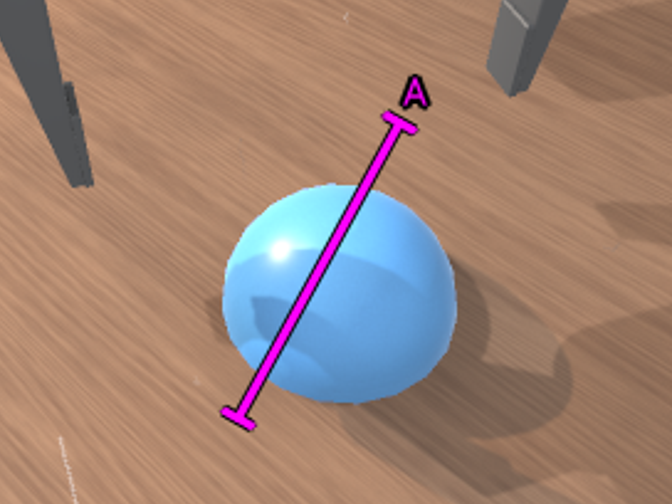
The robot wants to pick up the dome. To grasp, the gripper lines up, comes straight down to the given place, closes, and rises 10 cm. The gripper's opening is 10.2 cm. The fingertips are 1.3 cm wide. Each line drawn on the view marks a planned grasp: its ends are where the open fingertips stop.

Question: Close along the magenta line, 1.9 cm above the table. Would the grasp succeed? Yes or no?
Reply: No
